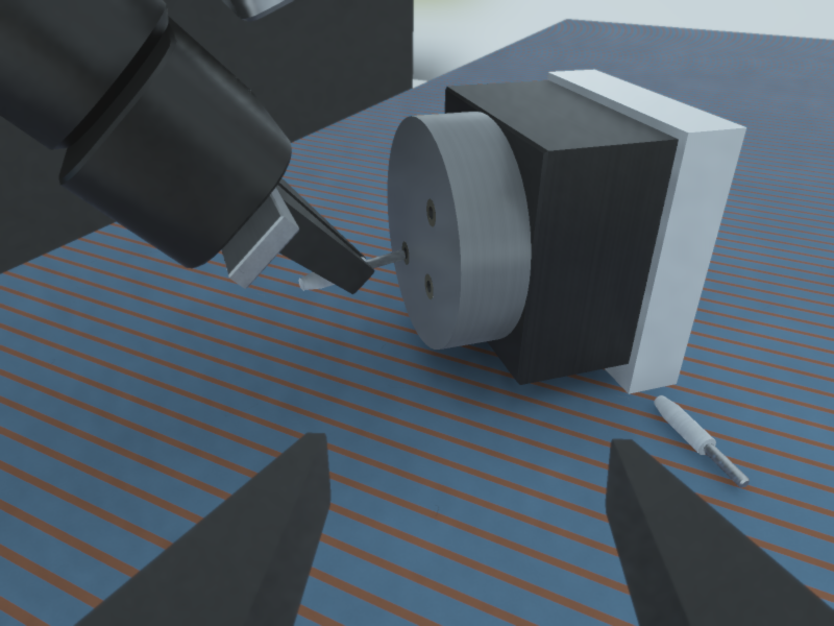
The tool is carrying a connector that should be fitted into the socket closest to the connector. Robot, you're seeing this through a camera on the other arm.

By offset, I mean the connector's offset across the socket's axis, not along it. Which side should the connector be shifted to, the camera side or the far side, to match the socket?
The far side, 2.5 mm.

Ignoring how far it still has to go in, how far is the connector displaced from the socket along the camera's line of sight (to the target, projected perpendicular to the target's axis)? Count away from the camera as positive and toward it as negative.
-2.5 mm

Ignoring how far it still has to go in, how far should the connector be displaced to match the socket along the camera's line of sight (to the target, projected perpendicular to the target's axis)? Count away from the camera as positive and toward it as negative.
+2.5 mm

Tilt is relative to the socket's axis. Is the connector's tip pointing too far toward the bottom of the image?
No

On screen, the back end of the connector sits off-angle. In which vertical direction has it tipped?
Down

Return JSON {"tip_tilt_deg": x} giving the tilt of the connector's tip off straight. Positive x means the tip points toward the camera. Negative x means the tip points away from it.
{"tip_tilt_deg": -14}

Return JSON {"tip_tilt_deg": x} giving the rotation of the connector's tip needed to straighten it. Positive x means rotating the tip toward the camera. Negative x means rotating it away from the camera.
{"tip_tilt_deg": 14}

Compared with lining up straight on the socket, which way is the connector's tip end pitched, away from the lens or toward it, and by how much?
Away from the lens, 14°
